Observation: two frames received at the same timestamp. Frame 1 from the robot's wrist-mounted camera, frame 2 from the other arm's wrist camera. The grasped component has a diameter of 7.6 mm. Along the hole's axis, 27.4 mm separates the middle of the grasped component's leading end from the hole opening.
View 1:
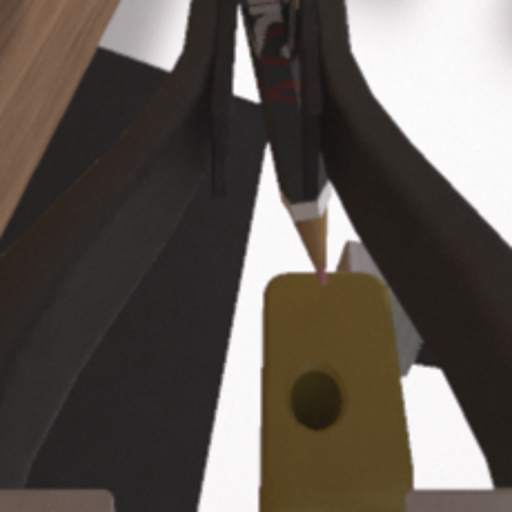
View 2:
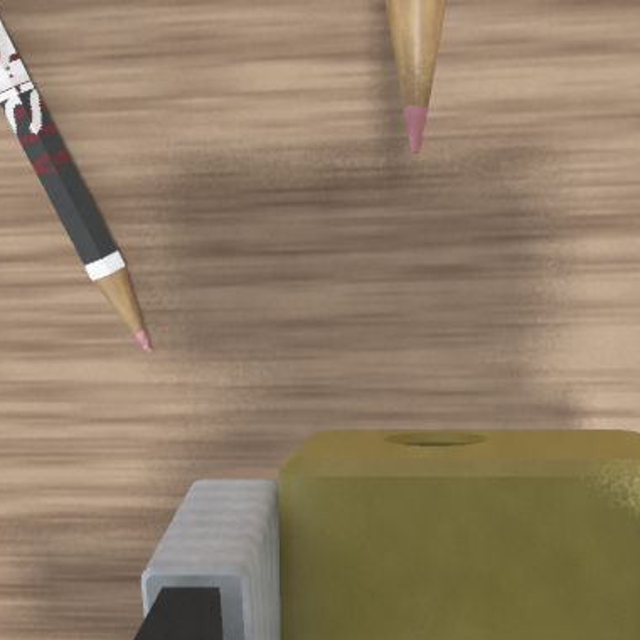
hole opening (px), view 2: (436, 439)
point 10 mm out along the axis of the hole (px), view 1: (318, 351)

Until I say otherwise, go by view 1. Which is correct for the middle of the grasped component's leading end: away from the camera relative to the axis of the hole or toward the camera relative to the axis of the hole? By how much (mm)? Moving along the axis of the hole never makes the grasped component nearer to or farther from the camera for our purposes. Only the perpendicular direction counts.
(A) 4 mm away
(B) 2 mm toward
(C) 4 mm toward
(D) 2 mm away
B
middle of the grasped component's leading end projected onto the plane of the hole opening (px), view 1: (317, 408)
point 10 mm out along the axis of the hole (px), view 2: (436, 335)
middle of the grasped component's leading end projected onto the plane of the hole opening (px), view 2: (417, 439)
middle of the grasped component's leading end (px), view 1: (323, 282)
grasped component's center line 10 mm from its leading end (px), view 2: (416, 49)
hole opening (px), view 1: (316, 395)

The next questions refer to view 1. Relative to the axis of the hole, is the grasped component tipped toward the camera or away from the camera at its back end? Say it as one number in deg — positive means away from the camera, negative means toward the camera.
-1
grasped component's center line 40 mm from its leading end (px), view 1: (280, 69)

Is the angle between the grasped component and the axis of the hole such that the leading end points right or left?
right

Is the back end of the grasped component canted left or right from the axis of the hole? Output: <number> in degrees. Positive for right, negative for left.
-10
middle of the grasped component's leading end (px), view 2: (416, 152)

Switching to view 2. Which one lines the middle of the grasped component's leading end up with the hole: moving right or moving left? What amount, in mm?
right, 2 mm

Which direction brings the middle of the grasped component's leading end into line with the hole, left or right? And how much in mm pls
right, 2 mm
